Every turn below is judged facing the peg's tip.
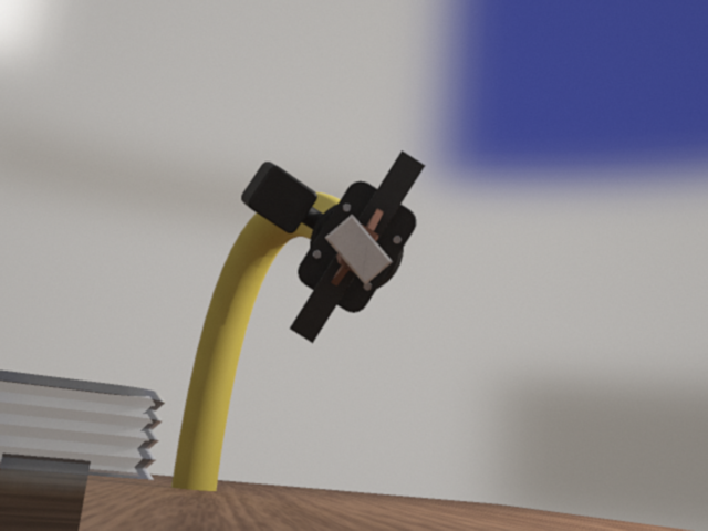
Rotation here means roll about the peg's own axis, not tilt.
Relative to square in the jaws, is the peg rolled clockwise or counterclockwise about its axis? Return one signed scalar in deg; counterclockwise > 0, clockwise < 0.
-17.2
